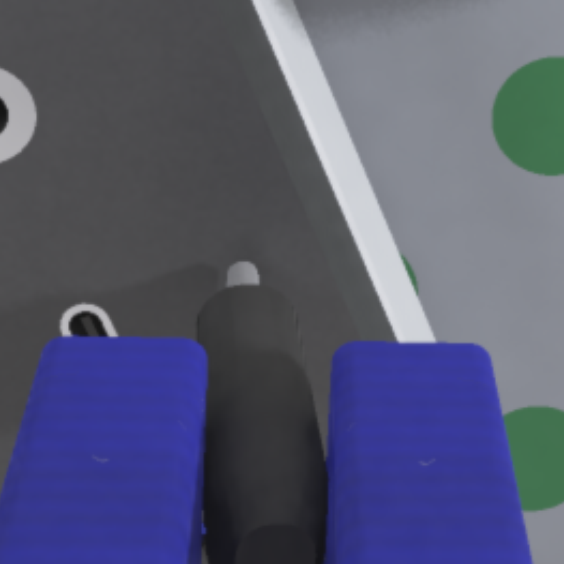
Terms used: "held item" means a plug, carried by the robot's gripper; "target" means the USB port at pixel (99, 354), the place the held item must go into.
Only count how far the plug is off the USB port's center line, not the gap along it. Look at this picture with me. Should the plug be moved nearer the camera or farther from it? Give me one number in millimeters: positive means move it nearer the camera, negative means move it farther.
-7.0 mm
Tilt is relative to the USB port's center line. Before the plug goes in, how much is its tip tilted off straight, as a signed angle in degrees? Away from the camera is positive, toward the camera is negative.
+3°
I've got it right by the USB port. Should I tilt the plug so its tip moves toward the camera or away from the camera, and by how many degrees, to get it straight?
Tip toward the camera, 3°
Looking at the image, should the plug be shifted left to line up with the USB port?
Yes
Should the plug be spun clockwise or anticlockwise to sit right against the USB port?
anticlockwise
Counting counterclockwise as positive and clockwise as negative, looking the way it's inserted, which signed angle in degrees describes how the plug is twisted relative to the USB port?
-24°
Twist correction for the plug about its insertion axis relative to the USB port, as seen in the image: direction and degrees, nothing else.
counterclockwise 24°
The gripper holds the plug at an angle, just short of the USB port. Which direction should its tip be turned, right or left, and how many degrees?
Right, 5 degrees
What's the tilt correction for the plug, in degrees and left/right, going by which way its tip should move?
5° right
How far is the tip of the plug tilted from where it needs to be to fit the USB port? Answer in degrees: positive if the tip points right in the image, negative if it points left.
-5°
